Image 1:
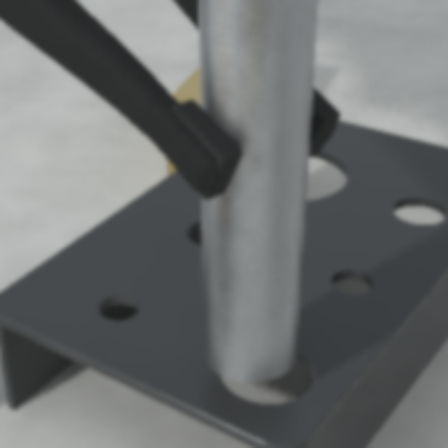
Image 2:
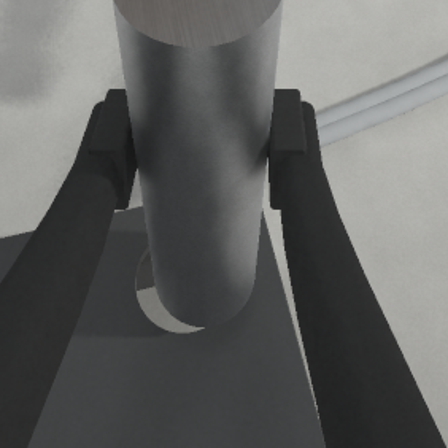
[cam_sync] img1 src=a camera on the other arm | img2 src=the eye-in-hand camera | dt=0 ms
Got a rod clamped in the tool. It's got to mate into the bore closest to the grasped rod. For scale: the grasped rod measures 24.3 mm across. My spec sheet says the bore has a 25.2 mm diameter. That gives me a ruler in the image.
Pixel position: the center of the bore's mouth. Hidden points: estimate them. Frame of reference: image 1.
(267, 371)
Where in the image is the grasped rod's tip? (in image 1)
(249, 351)
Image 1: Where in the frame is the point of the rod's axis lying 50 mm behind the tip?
(253, 183)
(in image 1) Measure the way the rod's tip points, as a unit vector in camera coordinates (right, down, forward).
[0.06, 0.83, 0.55]
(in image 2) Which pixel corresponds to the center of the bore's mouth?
(185, 277)
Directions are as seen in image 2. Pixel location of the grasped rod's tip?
(204, 271)
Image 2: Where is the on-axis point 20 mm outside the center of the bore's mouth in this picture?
(183, 243)
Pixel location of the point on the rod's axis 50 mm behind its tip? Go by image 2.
(202, 172)
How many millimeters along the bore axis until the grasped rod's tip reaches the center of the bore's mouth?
8.4 mm
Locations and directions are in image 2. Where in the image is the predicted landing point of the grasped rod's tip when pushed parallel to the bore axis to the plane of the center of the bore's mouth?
(205, 284)
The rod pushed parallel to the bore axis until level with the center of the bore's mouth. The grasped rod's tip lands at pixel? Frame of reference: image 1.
(248, 376)
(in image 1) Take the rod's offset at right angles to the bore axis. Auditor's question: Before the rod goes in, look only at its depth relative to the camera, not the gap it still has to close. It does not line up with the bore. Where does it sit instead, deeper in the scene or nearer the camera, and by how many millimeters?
Nearer the camera, 2.4 mm
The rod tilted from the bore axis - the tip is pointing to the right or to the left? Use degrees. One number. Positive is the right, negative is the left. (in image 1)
1
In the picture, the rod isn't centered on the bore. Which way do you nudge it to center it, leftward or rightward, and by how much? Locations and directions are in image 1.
Rightward, 4.7 mm
